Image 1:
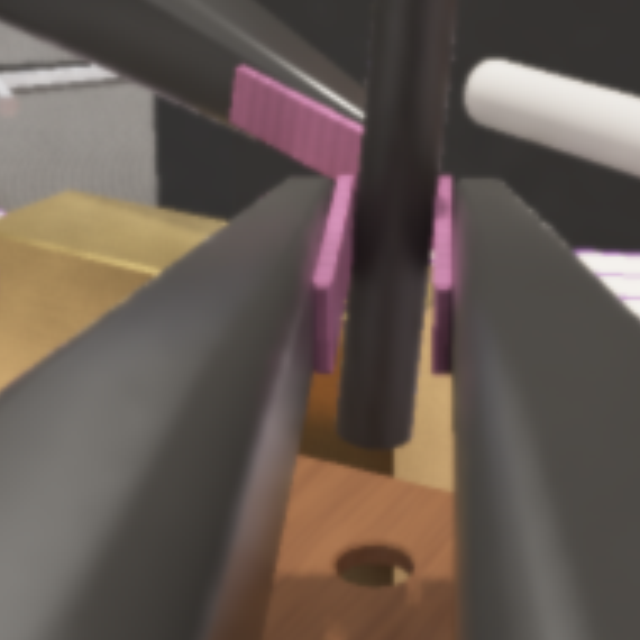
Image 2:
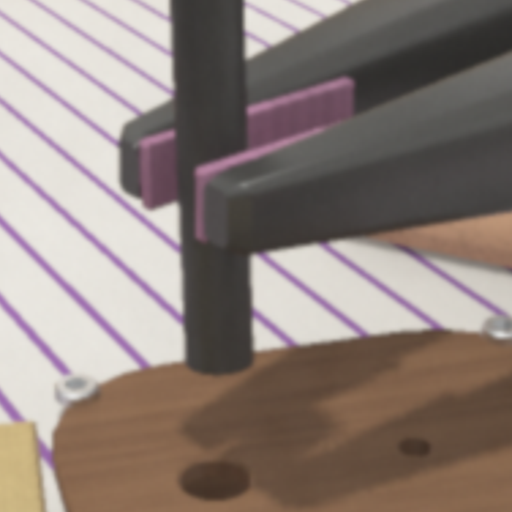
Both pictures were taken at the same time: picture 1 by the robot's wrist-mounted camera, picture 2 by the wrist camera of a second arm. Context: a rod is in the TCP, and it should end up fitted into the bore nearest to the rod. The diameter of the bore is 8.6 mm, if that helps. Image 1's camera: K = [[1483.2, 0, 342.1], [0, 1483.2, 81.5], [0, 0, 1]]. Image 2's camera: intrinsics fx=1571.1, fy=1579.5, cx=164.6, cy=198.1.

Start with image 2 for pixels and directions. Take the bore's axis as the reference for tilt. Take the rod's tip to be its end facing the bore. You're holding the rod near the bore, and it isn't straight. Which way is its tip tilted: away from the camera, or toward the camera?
toward
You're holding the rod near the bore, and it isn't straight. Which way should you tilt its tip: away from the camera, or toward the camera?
away
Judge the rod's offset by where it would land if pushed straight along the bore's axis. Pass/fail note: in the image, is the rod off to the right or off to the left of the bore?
Off to the right
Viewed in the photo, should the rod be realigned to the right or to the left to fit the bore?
Left
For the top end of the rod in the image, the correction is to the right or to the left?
right
